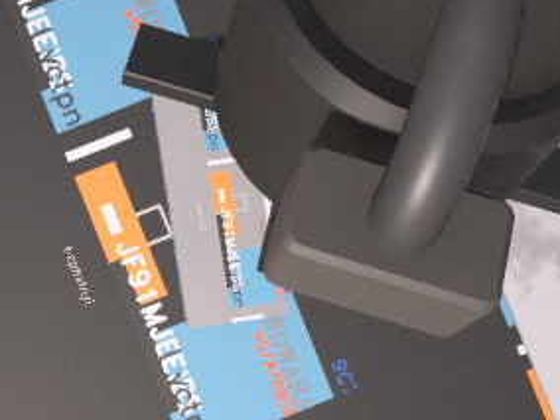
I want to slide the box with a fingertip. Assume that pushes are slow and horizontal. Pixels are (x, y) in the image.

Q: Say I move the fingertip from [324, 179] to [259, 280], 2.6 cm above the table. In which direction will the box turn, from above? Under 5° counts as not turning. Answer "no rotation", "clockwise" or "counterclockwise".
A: clockwise
